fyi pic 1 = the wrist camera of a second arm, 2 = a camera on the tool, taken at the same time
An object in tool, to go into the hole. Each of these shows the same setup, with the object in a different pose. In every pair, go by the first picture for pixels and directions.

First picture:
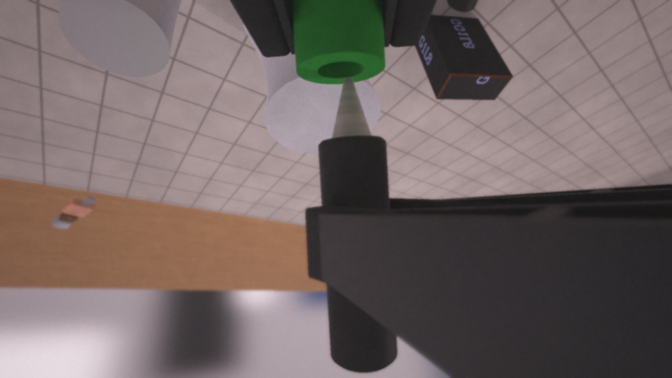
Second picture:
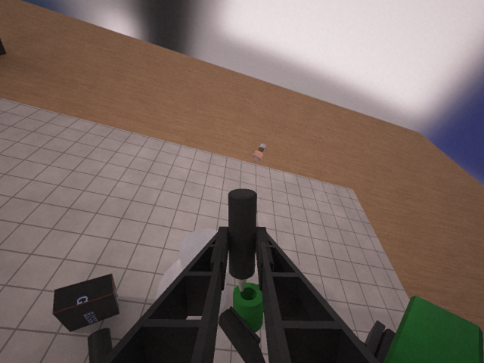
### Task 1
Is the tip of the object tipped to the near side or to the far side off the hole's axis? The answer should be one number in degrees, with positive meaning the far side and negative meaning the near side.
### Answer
0
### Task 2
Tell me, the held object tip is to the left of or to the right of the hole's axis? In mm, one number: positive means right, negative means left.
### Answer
1.8
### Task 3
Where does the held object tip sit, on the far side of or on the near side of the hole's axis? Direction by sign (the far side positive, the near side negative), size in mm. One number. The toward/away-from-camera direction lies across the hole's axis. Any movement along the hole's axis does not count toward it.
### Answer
5.0
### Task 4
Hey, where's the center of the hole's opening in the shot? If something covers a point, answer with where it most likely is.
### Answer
(340, 70)
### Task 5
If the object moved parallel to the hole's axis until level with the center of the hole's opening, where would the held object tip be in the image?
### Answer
(348, 76)

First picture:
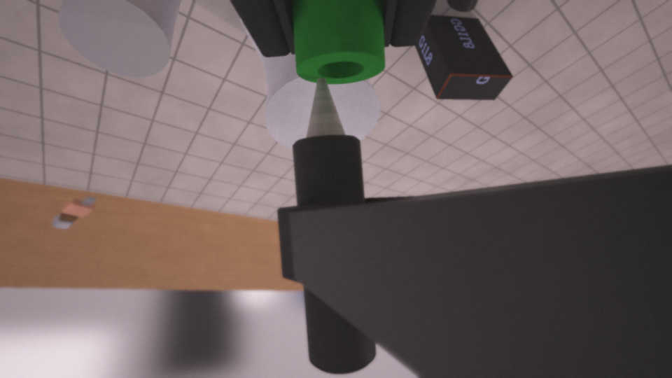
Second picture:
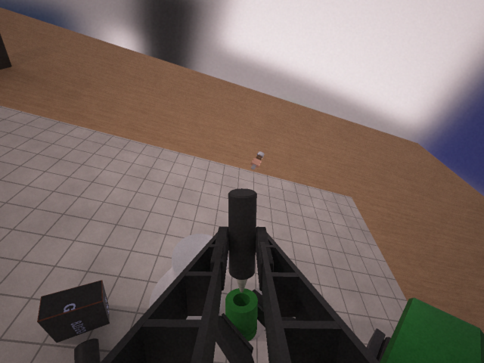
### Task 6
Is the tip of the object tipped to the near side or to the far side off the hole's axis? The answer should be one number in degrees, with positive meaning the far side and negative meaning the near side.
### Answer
1
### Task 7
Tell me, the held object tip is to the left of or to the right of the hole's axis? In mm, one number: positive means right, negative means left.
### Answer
-5.2
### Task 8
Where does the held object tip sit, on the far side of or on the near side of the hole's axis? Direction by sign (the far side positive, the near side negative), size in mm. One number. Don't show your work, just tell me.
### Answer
5.4
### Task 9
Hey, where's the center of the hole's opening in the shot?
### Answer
(340, 70)
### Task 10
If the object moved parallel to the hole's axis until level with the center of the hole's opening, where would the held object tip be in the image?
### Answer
(321, 78)

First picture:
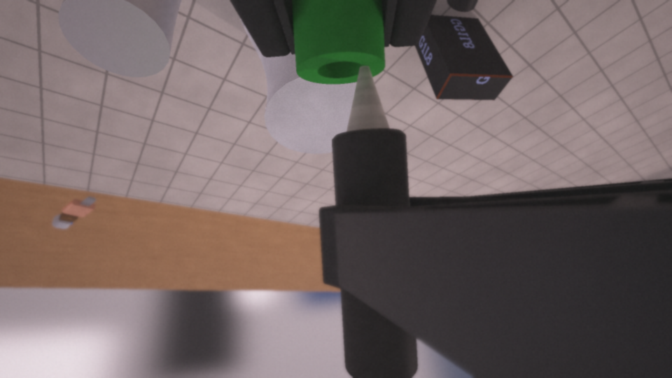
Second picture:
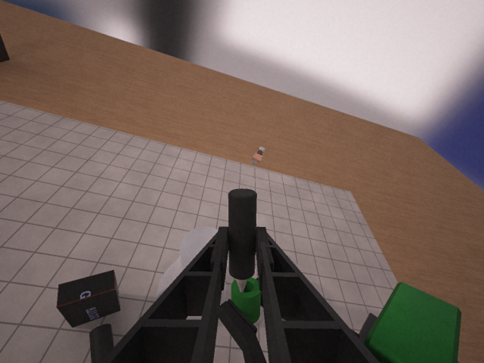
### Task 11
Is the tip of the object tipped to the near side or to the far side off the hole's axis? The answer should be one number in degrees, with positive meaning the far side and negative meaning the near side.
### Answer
0
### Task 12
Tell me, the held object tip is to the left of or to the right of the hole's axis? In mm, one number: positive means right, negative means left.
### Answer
6.0
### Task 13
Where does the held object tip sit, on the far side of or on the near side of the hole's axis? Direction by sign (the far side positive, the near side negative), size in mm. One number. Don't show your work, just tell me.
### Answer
-1.2
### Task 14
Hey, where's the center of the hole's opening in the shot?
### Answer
(340, 70)
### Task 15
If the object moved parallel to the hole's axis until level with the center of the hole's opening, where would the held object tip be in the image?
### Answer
(364, 66)

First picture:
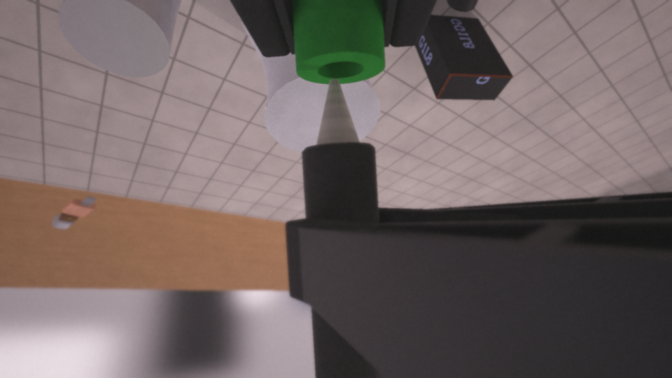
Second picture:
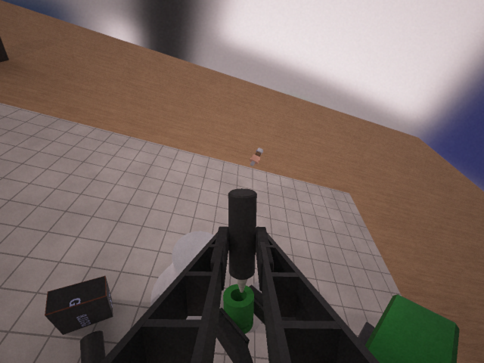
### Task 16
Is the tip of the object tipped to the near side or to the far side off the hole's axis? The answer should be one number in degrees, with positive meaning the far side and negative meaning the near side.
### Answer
0
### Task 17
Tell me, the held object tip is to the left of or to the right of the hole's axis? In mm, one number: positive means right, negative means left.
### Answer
-1.7
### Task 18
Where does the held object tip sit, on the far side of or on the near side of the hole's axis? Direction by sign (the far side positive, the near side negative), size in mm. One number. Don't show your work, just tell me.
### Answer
-1.4
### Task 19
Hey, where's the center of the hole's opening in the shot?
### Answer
(340, 70)
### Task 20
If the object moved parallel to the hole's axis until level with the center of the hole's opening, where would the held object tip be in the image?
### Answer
(333, 68)

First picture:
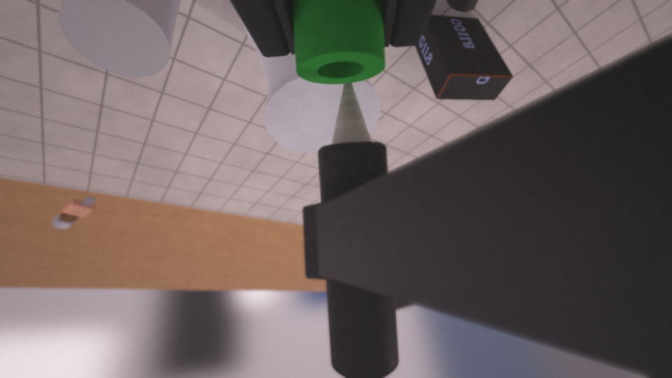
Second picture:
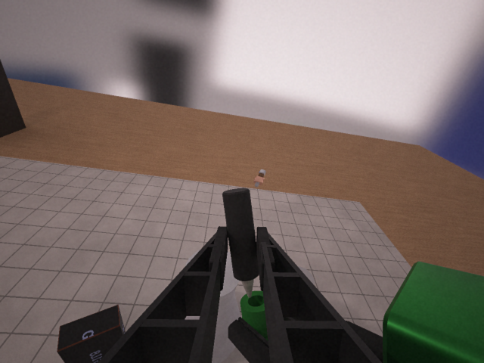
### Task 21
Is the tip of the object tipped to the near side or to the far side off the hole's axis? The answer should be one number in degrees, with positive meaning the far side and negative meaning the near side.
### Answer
0
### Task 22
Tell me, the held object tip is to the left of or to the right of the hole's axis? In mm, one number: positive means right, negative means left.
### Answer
1.7
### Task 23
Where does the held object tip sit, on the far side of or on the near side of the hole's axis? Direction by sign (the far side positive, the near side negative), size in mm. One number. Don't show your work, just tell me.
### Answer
4.3
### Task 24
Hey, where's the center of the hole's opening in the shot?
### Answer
(340, 70)
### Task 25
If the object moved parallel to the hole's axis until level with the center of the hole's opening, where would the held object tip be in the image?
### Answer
(347, 75)

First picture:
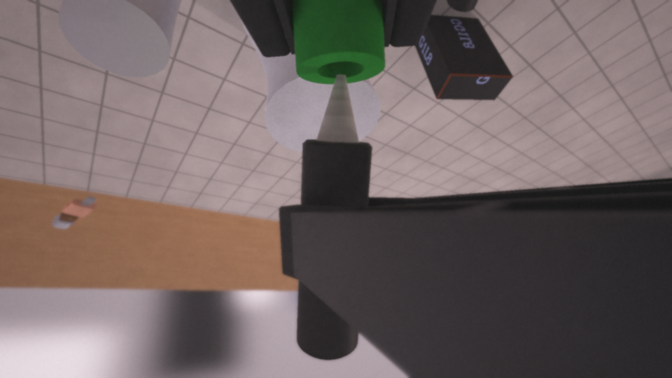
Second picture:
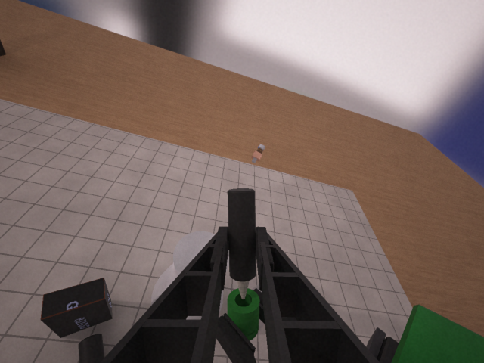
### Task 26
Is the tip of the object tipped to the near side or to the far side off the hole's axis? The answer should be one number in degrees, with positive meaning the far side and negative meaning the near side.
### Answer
-9
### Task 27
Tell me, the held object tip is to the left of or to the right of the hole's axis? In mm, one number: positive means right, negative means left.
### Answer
0.0
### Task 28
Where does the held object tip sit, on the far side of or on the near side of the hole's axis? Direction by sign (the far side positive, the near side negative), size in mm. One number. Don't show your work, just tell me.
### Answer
0.1
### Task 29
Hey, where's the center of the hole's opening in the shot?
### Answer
(340, 70)
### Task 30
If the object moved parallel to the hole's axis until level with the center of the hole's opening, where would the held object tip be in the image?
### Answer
(340, 70)
